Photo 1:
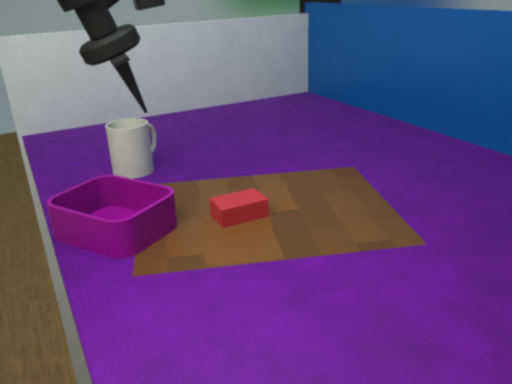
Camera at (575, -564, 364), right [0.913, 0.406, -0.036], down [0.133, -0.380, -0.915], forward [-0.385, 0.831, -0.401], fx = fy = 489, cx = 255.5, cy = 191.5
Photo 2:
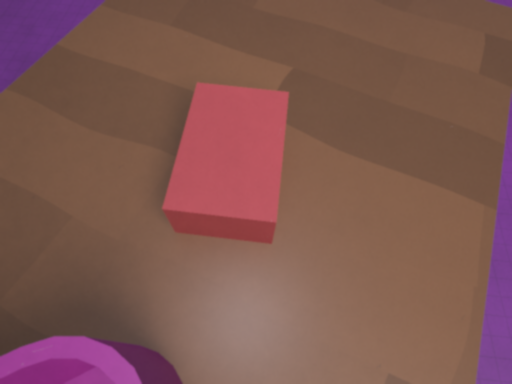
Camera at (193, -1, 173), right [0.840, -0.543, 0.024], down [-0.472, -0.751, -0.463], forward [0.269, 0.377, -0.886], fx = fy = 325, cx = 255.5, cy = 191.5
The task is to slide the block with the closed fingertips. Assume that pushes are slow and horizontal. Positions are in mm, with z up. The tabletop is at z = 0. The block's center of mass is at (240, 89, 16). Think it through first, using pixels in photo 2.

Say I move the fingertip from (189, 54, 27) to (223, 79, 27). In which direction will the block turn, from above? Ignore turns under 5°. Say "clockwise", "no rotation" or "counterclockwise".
Center of mass: (233, 160)
Path: (176, 252) to (214, 177)
Looking along the push, its line passes 2 mm left of the center of mass.
That leaves almost no lever to turn it.
Answer: no rotation
